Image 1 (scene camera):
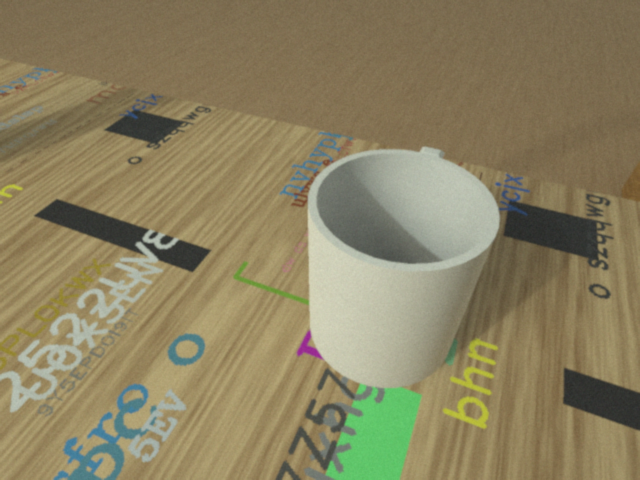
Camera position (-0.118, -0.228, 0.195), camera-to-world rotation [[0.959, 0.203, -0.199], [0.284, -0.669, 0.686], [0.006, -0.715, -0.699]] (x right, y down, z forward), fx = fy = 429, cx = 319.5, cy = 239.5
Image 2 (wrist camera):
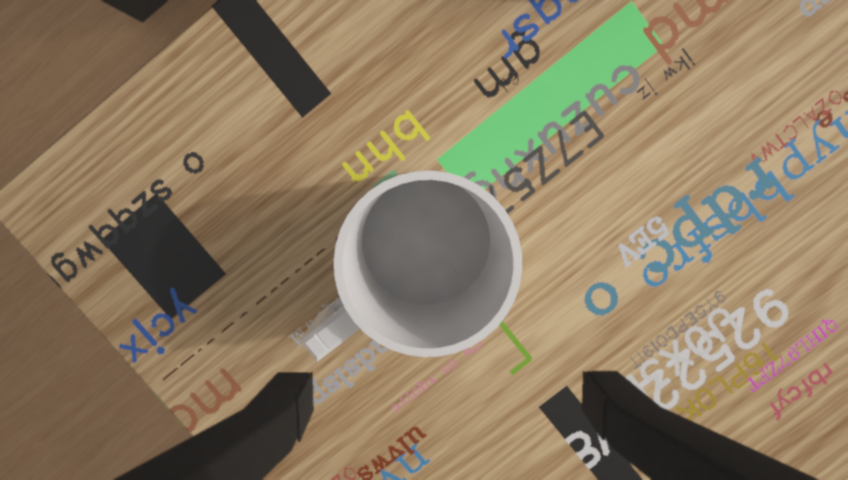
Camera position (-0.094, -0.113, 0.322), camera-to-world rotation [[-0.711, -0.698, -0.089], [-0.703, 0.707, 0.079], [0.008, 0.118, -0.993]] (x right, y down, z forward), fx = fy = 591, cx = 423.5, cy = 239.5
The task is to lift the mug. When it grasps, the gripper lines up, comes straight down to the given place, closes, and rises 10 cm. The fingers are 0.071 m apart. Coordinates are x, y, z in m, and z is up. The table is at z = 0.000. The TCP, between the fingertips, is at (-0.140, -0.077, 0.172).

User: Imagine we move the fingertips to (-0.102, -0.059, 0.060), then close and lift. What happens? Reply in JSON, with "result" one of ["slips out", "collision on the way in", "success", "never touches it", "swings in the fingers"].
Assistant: {"result": "success"}
